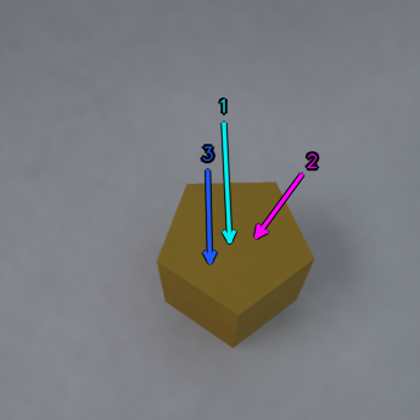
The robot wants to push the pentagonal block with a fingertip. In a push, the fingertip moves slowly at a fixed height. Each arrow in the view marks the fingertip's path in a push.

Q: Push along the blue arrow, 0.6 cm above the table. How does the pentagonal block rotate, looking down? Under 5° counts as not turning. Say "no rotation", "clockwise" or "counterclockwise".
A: counterclockwise
